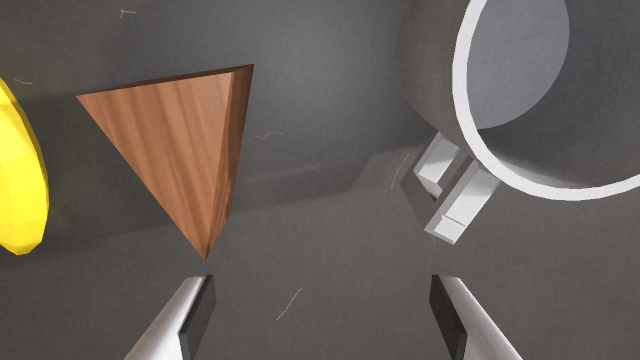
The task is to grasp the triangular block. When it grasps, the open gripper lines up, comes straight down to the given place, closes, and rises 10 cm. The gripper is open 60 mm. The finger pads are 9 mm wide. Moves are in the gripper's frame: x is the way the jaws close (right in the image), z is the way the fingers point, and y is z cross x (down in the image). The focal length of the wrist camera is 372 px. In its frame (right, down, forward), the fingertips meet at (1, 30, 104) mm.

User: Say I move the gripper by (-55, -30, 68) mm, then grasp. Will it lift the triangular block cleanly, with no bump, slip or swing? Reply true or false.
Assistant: true

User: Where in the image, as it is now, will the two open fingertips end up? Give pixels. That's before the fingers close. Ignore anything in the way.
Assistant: (121, 127) and (263, 127)

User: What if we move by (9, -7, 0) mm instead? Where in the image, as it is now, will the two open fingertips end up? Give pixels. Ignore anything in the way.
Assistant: (246, 265) and (467, 265)

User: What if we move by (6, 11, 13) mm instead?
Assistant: (247, 292) and (434, 292)

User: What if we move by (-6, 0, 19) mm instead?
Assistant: (212, 250) and (395, 250)

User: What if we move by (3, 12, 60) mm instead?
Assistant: (260, 225) and (396, 225)
